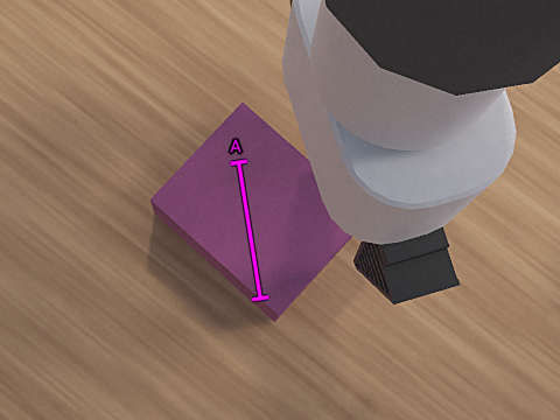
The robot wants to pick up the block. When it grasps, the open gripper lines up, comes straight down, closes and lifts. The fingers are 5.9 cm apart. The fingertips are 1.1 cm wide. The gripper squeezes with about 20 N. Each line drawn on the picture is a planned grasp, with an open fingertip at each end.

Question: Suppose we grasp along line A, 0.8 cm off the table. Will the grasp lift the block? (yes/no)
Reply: no
